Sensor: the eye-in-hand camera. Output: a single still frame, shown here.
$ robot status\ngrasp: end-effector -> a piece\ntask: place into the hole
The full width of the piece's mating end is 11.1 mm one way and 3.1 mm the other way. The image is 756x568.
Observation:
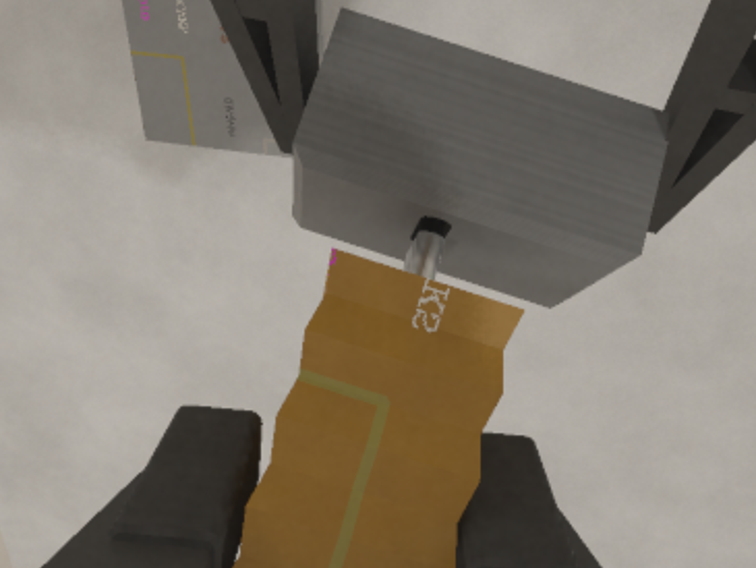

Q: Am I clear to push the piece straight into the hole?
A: Yes. It's lined up and straight, so push it straight in.
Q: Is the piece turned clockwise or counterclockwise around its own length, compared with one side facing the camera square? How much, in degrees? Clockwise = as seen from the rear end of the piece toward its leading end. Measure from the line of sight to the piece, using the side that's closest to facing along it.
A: 4.2° clockwise
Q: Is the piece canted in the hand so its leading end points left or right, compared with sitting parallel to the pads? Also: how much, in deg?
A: 12.2° right
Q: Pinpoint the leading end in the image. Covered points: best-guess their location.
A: (426, 245)
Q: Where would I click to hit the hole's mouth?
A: (430, 232)
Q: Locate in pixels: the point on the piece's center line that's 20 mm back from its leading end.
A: (372, 424)
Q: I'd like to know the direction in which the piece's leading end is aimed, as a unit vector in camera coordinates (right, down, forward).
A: [0.30, -0.92, 0.25]
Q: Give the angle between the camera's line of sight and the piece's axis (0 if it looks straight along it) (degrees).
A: 73.6
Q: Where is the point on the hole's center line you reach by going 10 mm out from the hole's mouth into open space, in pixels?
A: (403, 319)
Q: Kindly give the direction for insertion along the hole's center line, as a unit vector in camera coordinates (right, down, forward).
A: [0.30, -0.92, 0.25]
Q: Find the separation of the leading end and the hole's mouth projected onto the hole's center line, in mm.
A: 1
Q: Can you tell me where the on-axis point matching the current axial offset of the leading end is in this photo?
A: (426, 245)
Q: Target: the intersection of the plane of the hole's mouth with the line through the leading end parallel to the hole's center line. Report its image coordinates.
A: (429, 233)
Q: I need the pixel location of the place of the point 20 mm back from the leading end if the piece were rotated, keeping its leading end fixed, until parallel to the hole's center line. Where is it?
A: (372, 424)
